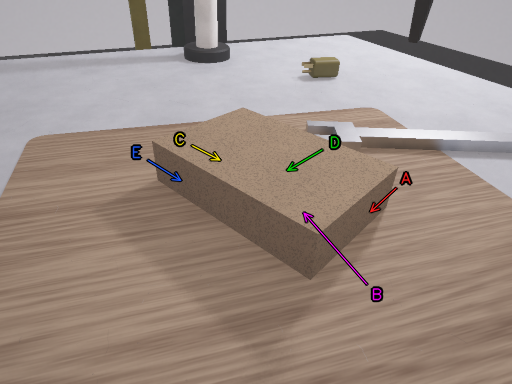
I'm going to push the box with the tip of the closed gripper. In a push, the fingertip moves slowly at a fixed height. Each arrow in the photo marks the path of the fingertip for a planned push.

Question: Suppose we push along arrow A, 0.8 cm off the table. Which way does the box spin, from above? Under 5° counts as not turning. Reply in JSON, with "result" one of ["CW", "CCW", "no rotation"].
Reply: {"result": "CW"}
